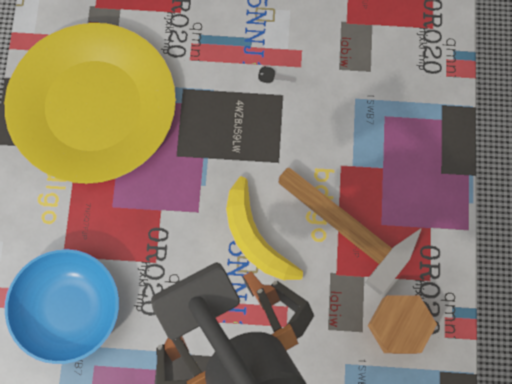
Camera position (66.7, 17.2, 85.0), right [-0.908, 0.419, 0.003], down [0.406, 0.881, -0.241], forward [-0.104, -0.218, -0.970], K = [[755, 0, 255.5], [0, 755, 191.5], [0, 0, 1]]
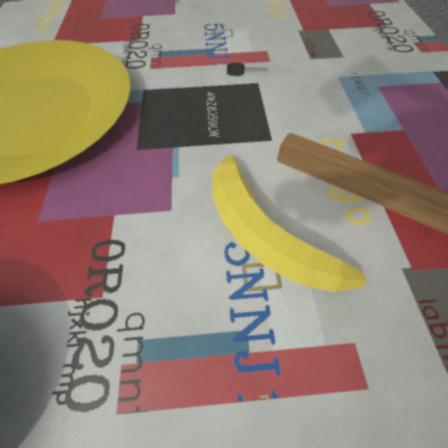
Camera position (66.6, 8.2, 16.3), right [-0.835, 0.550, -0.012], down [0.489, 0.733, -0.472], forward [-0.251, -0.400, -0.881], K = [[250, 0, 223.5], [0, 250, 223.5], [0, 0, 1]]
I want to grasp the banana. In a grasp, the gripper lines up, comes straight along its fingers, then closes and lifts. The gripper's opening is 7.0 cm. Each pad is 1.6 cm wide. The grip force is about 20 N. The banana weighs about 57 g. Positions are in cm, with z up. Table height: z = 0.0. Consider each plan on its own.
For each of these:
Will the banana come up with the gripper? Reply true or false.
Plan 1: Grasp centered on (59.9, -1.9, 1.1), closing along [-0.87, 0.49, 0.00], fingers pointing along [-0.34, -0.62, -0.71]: true
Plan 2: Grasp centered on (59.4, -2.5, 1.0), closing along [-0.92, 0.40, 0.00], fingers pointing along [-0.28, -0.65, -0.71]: true
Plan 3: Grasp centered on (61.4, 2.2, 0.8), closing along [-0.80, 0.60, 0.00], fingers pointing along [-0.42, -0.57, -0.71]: false
